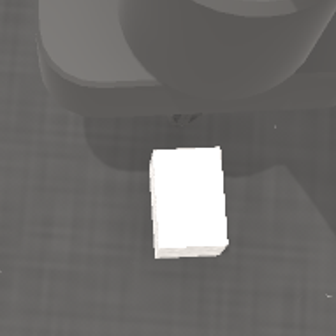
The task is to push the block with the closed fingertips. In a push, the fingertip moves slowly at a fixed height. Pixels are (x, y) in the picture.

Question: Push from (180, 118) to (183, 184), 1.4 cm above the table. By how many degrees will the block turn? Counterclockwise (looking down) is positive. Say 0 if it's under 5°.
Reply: 0
